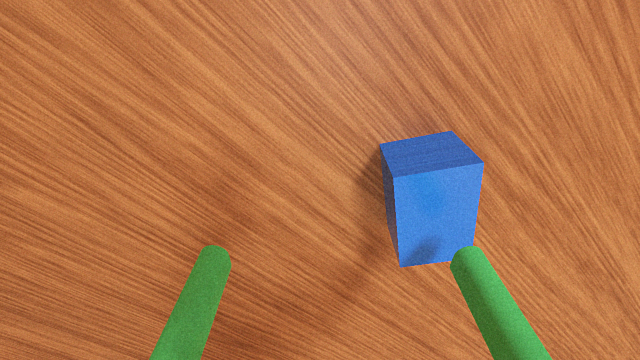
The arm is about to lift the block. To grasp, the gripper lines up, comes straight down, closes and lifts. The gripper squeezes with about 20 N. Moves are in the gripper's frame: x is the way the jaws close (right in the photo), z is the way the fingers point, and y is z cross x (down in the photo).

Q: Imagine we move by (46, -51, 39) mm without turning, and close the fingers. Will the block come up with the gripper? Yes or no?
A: No
